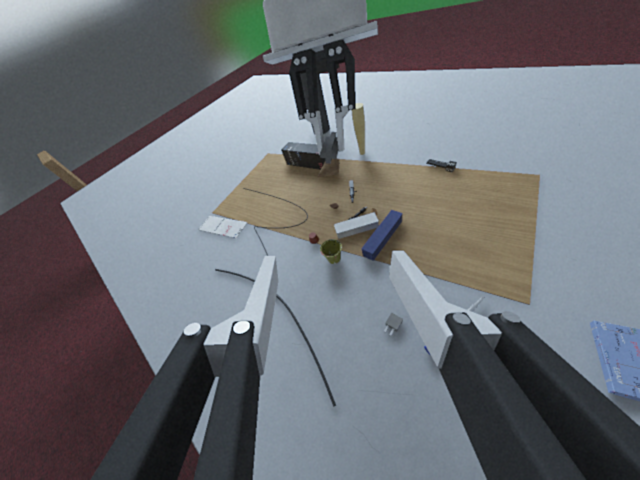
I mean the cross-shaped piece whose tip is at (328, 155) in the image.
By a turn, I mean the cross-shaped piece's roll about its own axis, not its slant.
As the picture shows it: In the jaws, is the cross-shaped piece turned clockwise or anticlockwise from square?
clockwise

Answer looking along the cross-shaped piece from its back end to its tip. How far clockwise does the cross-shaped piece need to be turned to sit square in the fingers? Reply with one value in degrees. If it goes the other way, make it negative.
14
